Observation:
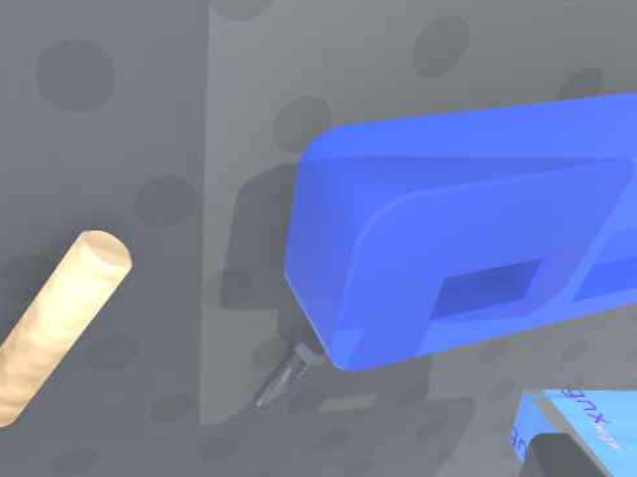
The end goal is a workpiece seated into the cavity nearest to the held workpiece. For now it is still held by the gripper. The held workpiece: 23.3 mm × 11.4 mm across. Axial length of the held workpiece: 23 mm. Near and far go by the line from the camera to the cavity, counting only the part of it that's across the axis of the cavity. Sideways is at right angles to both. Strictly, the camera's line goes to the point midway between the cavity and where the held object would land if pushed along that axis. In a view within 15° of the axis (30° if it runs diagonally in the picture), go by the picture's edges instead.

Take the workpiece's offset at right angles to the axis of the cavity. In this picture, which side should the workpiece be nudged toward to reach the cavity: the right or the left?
It should be nudged toward the right.

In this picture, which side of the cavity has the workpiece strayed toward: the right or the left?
It has strayed toward the left.

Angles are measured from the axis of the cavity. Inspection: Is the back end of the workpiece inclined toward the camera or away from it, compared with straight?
The back end is inclined 20° toward the camera.

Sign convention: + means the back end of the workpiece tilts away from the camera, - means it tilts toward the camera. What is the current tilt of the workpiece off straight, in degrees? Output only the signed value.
-20

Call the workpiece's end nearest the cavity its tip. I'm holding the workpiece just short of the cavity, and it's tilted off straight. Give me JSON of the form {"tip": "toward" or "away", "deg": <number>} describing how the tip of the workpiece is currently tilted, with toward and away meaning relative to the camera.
{"tip": "away", "deg": 20}

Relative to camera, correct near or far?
Near

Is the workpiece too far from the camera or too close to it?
Too far from the camera, by 3.7 mm.

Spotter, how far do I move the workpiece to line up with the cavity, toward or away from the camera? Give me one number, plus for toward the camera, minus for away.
+3.7 mm

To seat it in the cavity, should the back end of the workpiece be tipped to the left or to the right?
right

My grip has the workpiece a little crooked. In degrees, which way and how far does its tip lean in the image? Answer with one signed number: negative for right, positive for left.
-2°

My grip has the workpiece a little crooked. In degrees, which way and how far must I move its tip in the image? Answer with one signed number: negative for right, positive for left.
2°
